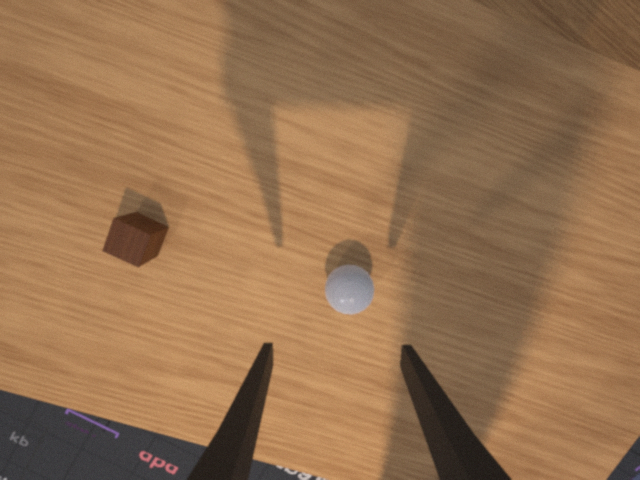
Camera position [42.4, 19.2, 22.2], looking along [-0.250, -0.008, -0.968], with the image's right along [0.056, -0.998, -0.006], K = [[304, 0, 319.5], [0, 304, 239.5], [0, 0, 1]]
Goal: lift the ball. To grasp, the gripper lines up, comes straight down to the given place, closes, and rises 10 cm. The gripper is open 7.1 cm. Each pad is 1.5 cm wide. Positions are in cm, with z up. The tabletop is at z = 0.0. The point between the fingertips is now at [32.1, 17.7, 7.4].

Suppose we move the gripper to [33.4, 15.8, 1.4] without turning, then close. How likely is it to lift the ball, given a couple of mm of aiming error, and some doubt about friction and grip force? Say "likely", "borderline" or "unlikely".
likely

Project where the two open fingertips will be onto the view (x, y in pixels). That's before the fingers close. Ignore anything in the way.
[311, 289] and [407, 291]

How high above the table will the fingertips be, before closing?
1.4 cm

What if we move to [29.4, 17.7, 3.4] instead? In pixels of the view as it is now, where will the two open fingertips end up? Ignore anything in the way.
[281, 352] and [382, 354]

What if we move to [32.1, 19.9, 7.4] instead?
[234, 350] and [362, 352]
